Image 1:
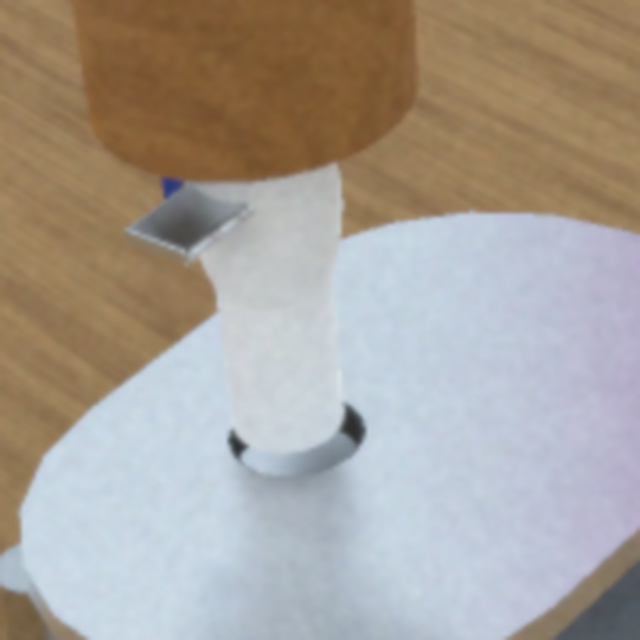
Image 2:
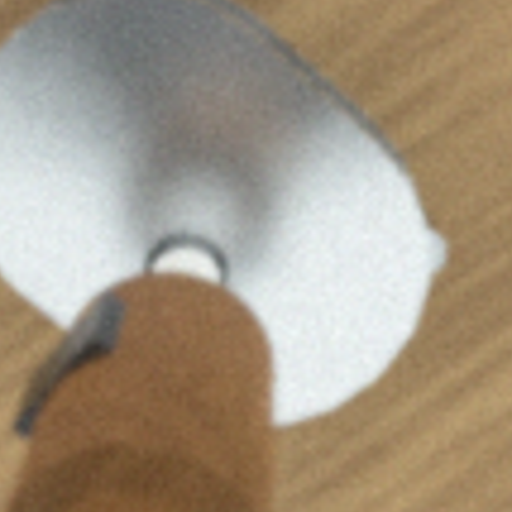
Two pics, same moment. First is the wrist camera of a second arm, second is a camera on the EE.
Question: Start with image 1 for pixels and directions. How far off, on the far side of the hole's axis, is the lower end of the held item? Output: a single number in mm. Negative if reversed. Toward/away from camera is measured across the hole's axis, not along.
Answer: 0.0

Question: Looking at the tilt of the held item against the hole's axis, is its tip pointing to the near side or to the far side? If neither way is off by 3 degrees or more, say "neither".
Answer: neither
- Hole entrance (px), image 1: [296, 434]
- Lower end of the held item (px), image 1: [288, 420]
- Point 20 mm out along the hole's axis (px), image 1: [266, 152]
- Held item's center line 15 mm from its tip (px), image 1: [265, 212]
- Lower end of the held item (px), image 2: [185, 280]
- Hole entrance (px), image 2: [185, 272]
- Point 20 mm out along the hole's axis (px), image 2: [170, 349]
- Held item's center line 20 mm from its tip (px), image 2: [170, 358]
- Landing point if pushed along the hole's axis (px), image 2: [185, 276]
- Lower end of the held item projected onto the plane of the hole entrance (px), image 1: [289, 435]
